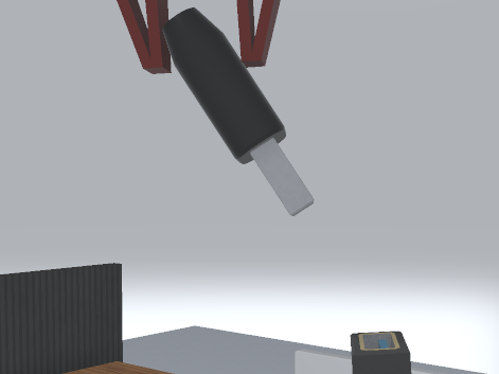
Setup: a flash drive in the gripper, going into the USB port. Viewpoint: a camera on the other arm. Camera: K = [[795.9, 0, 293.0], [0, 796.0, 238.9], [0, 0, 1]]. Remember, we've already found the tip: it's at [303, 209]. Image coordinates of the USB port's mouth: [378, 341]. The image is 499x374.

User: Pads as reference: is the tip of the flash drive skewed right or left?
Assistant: Right
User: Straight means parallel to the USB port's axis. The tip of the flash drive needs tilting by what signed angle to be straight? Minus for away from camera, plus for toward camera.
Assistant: -2°
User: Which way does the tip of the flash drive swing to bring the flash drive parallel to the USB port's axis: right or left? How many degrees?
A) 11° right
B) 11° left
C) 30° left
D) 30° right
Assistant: C
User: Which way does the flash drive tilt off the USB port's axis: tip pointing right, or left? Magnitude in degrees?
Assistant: Right, 30°
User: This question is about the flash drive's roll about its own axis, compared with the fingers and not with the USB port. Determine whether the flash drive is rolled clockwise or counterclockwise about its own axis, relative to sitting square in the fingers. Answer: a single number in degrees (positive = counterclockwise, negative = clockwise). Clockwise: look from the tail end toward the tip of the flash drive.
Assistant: 2
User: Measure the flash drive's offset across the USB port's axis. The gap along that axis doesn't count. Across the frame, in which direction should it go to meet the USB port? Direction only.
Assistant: right
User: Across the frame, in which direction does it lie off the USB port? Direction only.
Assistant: left
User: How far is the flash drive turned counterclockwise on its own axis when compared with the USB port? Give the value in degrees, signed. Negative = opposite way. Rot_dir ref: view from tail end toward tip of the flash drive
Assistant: 3
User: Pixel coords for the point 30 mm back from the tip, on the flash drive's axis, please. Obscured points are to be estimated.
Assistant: [203, 55]
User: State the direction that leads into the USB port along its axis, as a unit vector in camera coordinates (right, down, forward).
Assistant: [0.06, 1.00, 0.07]
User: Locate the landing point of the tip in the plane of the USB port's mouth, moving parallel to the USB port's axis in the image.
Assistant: [311, 345]
